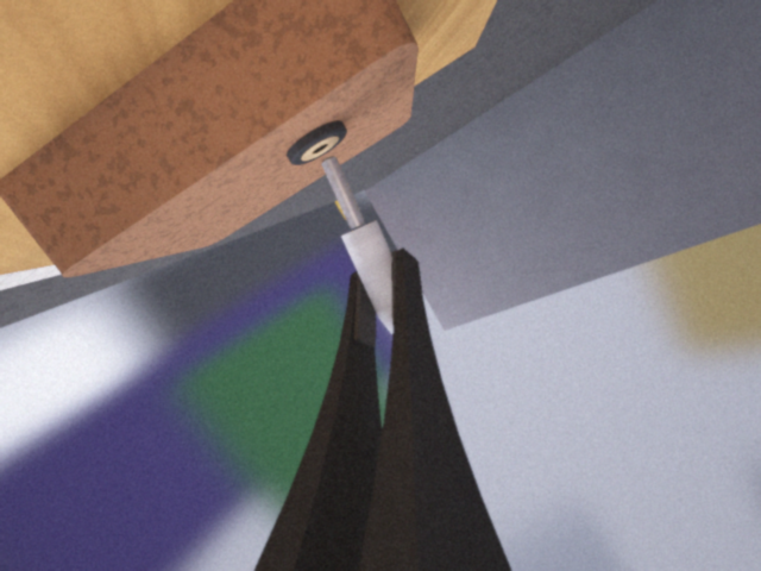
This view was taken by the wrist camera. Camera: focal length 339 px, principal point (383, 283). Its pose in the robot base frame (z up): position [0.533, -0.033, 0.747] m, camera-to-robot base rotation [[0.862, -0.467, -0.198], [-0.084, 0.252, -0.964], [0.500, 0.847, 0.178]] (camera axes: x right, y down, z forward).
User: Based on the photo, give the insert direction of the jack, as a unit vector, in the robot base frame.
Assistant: [0.00, 0.00, -1.00]

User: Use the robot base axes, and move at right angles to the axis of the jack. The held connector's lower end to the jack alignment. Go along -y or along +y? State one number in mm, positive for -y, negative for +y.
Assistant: -0.7

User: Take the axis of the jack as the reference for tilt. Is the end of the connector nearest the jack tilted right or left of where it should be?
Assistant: right

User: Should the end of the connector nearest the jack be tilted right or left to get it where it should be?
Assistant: left

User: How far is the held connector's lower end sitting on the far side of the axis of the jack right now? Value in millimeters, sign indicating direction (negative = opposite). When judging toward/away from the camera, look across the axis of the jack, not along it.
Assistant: +0.6

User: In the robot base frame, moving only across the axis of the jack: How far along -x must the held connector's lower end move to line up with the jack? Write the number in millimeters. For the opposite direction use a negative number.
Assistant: +0.4

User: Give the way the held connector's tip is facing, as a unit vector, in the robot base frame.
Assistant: [0.11, -0.02, -0.99]
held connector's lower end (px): (328, 158)
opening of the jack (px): (320, 148)
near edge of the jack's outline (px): (318, 146)
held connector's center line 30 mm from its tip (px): (378, 271)
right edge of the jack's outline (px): (328, 143)
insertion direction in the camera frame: [-0.50, -0.85, -0.18]
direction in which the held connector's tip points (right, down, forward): [-0.40, -0.90, -0.18]
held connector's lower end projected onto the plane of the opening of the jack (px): (322, 148)
